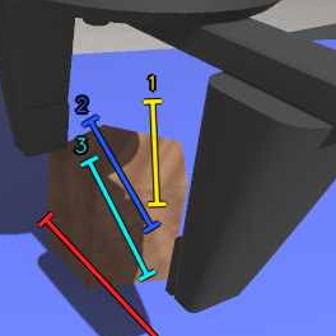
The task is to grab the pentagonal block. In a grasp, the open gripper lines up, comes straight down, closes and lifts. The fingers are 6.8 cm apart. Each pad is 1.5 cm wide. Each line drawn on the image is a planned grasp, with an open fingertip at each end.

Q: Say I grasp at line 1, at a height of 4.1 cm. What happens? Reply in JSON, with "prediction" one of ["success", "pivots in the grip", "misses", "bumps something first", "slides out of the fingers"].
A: {"prediction": "misses"}
